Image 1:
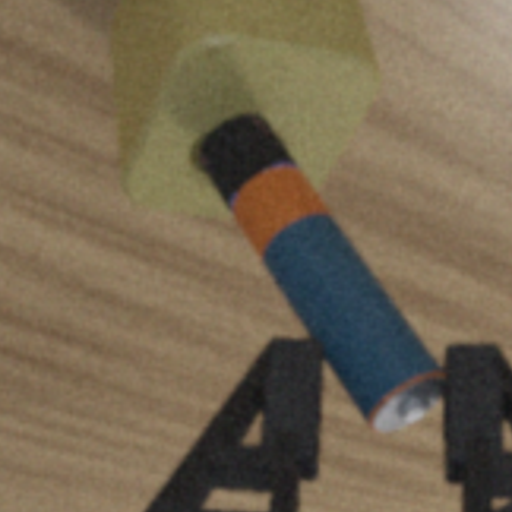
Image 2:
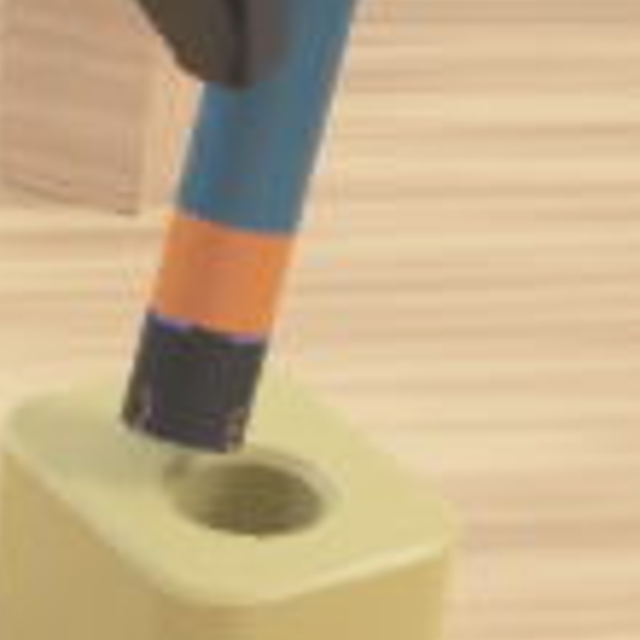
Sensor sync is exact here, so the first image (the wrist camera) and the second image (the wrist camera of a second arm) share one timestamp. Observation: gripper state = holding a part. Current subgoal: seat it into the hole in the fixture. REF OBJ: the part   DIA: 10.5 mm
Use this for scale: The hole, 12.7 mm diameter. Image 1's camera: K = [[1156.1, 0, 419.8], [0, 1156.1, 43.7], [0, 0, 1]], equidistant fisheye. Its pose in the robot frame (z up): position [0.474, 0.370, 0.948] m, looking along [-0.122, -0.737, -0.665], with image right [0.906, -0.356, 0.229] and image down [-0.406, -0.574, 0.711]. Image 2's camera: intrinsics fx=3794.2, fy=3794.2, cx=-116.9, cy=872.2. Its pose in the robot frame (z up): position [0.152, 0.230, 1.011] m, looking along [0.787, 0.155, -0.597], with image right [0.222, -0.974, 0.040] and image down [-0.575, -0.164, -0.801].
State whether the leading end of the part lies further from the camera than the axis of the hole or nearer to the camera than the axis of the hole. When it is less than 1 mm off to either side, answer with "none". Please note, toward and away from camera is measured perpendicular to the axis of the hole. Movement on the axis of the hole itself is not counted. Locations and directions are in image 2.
Further

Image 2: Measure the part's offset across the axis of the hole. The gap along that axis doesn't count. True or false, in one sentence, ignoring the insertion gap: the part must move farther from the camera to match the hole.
False, it must not move farther from the camera.

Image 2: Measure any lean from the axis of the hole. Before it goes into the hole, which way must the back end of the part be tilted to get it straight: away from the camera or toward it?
The back end must be tilted 17° toward the camera.

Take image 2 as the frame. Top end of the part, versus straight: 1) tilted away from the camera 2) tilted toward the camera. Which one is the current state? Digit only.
1

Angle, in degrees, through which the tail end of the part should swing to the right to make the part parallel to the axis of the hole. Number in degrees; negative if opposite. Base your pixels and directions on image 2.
-8
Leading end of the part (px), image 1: (233, 141)
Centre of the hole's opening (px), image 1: (236, 158)
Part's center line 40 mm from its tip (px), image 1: (392, 377)
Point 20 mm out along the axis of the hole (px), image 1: (257, 280)
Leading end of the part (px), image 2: (180, 435)
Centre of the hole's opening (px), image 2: (248, 489)
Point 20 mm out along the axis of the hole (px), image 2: (272, 274)
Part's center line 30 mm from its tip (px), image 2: (270, 81)
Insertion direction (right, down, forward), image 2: [-0.04, 0.80, 0.60]
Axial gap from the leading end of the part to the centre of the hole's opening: 2.7 mm
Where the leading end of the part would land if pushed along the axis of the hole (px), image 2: (177, 462)
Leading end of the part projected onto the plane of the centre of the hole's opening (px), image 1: (231, 126)

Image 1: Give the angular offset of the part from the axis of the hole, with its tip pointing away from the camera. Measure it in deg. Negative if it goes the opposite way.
1
